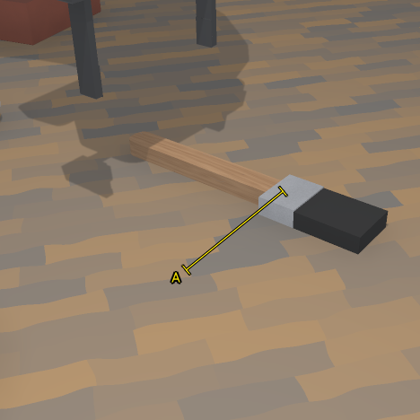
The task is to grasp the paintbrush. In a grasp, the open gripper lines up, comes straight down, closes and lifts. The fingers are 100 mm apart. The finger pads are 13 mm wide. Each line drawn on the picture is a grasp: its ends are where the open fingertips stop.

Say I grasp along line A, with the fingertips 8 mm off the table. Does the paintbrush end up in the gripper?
No
